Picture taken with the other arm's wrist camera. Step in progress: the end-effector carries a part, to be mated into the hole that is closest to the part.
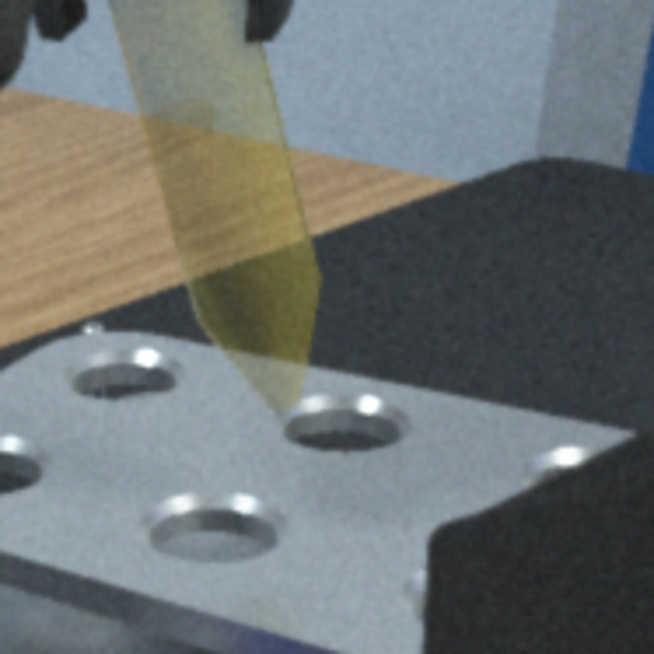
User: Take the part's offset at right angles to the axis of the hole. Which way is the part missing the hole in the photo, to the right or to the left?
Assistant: It's missing it to the right.

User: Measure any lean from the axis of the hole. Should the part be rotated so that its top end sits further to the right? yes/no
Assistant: yes

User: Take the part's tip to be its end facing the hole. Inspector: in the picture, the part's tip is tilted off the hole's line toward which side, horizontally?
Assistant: Right

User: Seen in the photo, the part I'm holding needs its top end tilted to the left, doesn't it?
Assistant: No

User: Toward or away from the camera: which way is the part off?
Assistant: Away from the camera

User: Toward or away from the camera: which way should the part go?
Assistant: Toward the camera

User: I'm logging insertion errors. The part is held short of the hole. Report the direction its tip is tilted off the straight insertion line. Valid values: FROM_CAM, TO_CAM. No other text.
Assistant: TO_CAM

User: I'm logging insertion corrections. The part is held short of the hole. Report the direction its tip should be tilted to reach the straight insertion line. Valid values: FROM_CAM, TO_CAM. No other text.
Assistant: FROM_CAM

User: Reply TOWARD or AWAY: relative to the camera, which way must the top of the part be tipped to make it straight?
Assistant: TOWARD
